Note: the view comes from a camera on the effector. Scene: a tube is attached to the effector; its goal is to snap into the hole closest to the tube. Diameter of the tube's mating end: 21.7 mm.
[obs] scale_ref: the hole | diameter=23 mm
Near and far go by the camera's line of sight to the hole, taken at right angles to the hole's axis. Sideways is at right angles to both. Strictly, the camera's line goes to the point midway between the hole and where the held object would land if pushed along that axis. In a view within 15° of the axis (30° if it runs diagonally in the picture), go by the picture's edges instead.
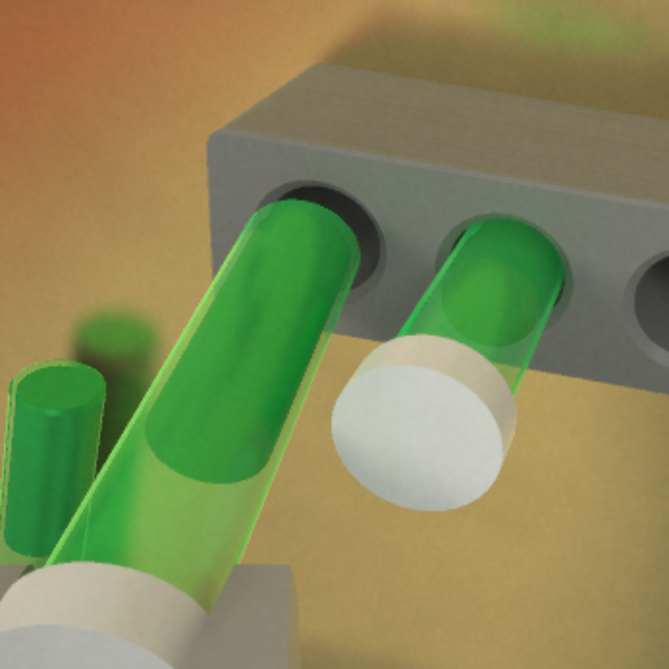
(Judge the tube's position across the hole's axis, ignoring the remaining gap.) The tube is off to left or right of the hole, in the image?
Left

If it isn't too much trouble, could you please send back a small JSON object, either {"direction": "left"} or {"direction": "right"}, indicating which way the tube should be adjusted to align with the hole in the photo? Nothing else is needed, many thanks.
{"direction": "right"}

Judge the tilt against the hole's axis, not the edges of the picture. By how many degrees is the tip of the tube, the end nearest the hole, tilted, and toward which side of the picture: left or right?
11° to the left

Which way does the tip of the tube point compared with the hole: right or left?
Left
